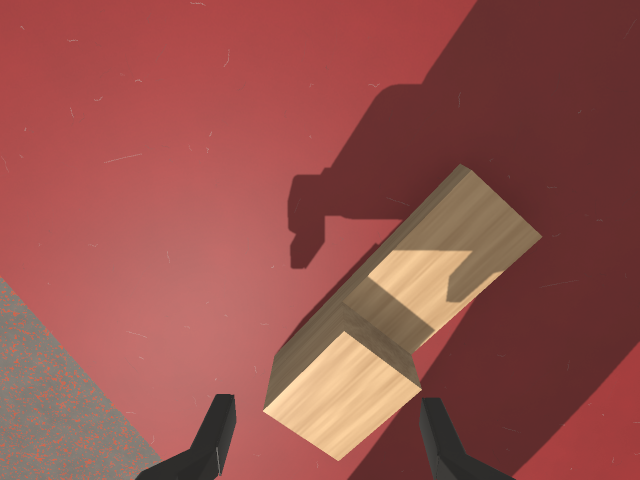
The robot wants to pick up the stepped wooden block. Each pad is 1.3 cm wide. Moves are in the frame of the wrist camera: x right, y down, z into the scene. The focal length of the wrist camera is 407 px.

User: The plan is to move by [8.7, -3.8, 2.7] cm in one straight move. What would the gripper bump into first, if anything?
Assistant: The stepped wooden block
